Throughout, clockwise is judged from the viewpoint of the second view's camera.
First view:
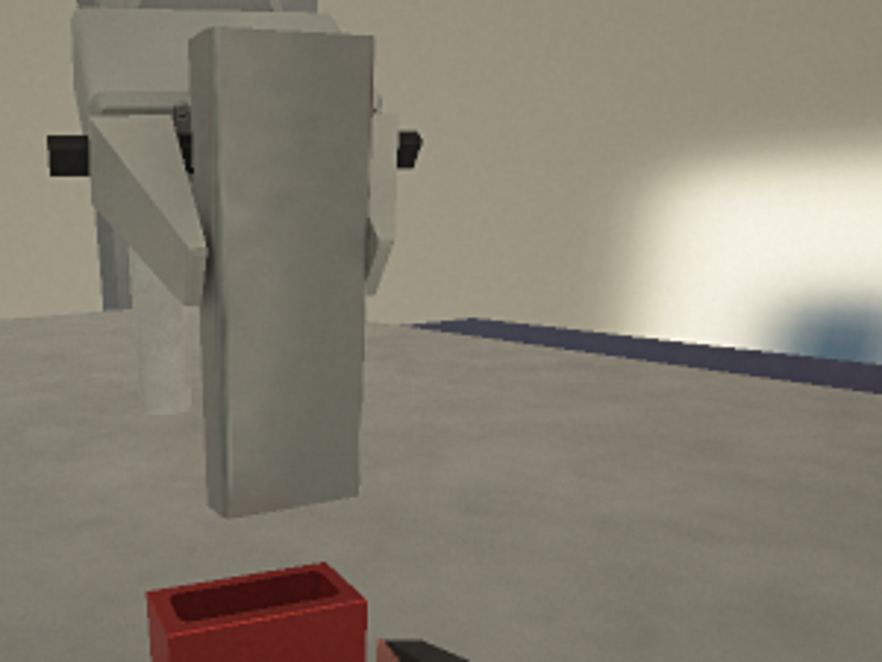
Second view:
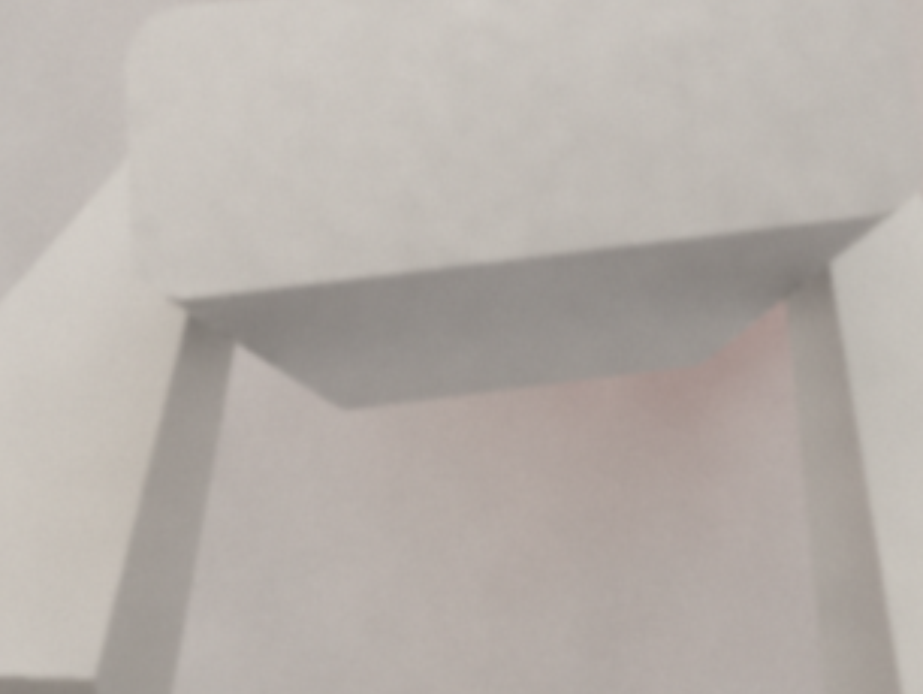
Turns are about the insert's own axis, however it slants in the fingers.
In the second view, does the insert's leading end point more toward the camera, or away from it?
Away

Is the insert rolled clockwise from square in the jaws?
No

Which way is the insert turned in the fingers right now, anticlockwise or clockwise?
Anticlockwise
